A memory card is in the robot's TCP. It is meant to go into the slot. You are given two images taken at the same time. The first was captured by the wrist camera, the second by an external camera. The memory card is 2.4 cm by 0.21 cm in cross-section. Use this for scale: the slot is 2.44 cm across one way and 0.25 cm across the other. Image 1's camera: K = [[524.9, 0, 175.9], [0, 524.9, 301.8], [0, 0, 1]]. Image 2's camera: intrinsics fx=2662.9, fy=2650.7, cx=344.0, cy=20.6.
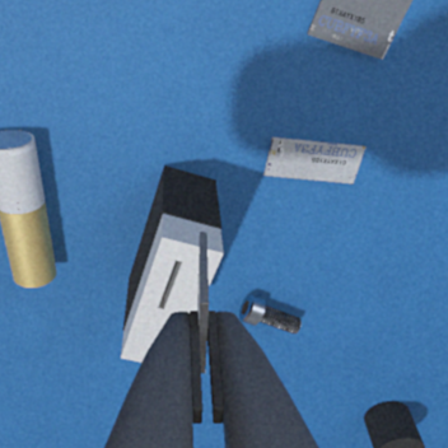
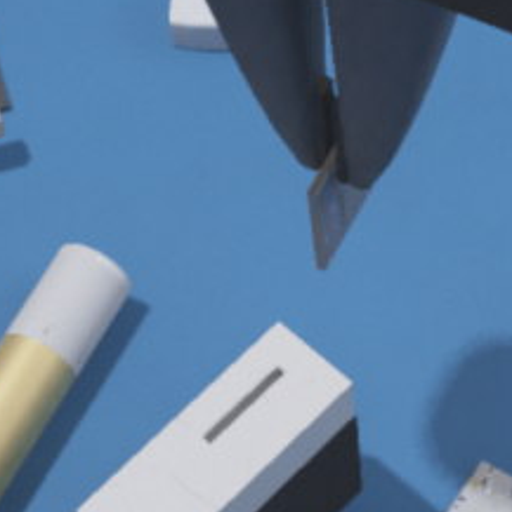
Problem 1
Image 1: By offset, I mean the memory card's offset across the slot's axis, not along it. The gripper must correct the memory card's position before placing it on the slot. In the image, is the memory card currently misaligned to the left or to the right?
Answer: To the right
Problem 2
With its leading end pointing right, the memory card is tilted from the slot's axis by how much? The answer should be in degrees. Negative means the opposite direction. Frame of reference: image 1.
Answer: 1.7
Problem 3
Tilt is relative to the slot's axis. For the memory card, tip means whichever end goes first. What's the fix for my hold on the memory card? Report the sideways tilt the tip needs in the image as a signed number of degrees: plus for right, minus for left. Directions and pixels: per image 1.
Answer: -1.7°
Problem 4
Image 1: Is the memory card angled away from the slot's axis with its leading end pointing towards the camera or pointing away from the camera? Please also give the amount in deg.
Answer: Away, 0.7 deg
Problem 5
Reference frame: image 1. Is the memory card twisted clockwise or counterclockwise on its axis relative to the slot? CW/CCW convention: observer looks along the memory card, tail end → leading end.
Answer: Counterclockwise
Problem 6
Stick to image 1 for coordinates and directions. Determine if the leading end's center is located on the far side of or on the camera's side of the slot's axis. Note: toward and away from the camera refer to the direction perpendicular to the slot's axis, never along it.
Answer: Camera's side
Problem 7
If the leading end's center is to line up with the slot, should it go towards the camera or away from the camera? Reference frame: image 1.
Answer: Away
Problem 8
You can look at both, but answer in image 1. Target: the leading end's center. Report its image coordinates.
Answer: (201, 266)
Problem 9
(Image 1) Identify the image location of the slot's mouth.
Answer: (169, 286)
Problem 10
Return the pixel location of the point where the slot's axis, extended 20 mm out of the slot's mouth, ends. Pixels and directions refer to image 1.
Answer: (169, 320)
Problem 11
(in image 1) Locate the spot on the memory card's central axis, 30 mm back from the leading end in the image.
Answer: (202, 335)
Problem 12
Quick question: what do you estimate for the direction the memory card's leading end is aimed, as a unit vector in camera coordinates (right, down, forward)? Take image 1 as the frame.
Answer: [0.03, -0.63, 0.78]
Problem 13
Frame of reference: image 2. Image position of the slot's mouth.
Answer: (243, 404)
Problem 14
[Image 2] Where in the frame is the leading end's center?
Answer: (344, 228)
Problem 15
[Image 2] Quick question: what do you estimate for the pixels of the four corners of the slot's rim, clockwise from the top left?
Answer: (202, 436), (277, 365), (284, 372), (210, 443)
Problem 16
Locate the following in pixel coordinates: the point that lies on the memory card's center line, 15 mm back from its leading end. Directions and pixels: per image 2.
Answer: (340, 192)
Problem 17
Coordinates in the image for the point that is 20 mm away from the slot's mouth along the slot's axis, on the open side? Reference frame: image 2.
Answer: (237, 363)
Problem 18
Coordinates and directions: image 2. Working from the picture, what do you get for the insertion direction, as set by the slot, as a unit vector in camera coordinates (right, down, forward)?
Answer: [0.03, 0.57, 0.82]
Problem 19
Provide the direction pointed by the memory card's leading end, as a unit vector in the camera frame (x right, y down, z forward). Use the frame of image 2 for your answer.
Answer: [0.06, 0.59, 0.80]
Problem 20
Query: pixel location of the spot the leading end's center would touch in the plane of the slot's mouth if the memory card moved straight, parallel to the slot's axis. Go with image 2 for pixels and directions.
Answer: (349, 302)
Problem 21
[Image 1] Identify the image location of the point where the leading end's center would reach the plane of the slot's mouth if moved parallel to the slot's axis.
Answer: (198, 208)
